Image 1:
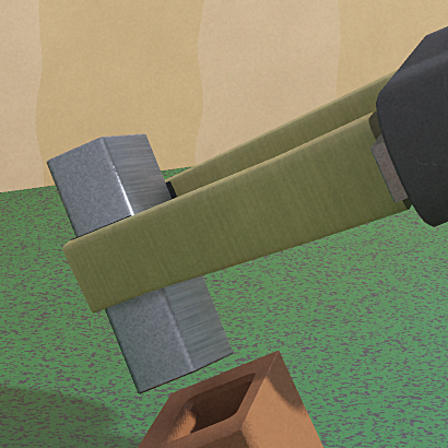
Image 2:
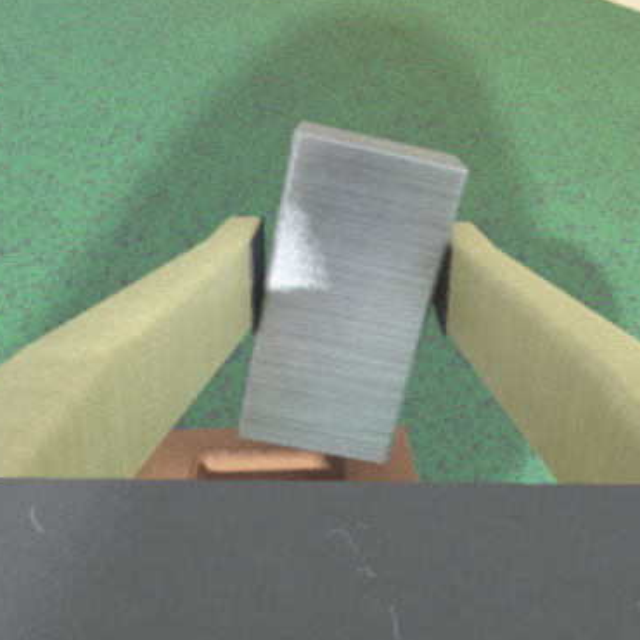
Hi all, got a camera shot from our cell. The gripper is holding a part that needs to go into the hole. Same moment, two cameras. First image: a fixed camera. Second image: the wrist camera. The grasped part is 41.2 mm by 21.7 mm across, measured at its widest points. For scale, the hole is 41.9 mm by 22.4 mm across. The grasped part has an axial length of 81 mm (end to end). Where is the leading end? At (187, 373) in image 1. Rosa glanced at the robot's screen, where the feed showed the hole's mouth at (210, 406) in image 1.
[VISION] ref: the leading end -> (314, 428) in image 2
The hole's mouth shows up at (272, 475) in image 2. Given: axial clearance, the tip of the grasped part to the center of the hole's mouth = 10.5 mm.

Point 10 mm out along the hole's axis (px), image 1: (197, 379)
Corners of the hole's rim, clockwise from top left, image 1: (191, 398), (251, 374), (230, 416), (165, 441)
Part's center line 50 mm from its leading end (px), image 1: (131, 232)
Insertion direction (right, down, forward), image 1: [0.40, 0.91, 0.15]
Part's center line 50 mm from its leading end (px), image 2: (353, 262)
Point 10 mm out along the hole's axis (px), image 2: (271, 444)
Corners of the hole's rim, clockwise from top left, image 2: (200, 452), (346, 448), (351, 500), (186, 506)
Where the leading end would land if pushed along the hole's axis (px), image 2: (313, 460)
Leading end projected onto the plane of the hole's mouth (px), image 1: (200, 401)

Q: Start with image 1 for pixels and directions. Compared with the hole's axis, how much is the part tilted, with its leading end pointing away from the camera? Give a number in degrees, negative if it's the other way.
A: -11

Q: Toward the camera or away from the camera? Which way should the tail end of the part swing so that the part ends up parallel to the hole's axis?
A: Toward

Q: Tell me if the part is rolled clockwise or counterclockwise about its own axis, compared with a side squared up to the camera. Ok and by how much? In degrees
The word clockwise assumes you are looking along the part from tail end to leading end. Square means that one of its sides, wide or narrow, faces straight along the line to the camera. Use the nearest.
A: Clockwise, 21°

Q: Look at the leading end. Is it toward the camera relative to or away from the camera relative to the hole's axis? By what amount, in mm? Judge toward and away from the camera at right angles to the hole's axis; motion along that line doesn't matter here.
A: Away, 12.6 mm

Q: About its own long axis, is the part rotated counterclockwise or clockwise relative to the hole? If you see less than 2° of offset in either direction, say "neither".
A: Clockwise

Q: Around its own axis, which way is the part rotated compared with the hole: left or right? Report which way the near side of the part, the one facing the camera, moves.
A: Left

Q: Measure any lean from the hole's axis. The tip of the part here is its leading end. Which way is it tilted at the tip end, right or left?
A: left

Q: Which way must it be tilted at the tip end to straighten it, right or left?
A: right

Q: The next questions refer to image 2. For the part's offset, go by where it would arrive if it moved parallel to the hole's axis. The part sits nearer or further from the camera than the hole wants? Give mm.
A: Further, 5.5 mm.

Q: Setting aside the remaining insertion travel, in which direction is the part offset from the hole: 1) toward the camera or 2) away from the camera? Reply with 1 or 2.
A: 2
